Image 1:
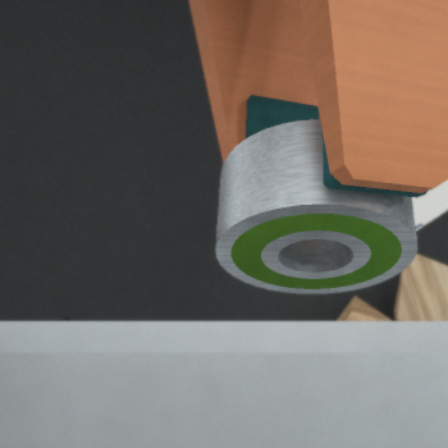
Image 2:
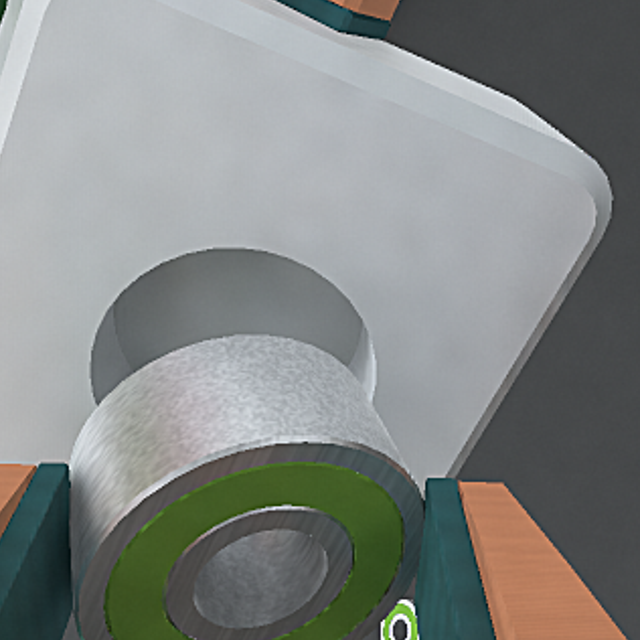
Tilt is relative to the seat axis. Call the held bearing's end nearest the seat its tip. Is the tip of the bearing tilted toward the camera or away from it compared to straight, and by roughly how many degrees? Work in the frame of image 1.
Toward the camera, 16°
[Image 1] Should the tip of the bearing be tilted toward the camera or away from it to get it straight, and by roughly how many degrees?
Away from the camera, 16°
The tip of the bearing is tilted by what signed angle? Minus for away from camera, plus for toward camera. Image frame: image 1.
+16°
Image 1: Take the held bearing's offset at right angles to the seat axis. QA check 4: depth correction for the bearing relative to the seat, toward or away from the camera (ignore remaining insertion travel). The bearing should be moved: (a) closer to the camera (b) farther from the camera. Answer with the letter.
a
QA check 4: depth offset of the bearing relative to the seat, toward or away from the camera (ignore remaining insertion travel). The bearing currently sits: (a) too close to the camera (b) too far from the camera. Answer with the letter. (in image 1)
b
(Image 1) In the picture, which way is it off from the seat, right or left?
right
